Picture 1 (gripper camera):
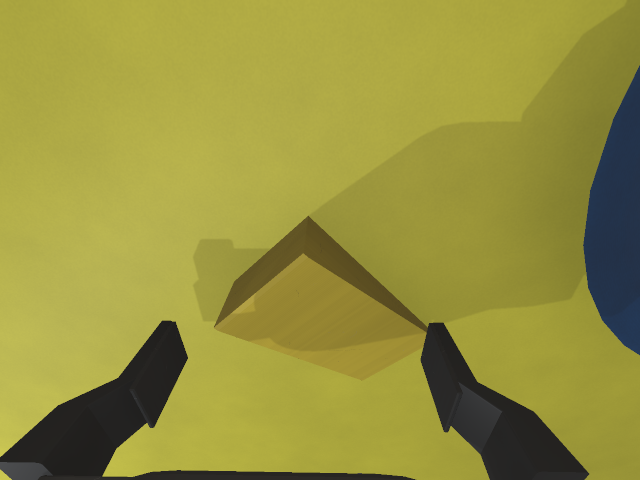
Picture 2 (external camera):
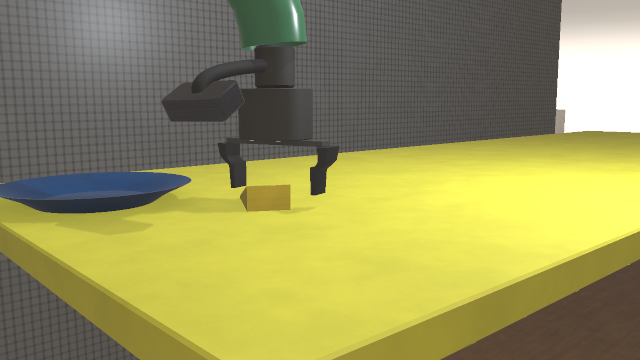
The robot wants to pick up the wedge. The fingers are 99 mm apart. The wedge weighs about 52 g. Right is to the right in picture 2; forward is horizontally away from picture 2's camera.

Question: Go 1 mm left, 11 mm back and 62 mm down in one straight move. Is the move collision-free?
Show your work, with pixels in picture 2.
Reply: Path of the gripper's tip: (276, 190) to (275, 247)
Height above the table: 16 mm to -46 mm
After 9 mm, a finger hits the wedge at (241, 194).
Answer: No
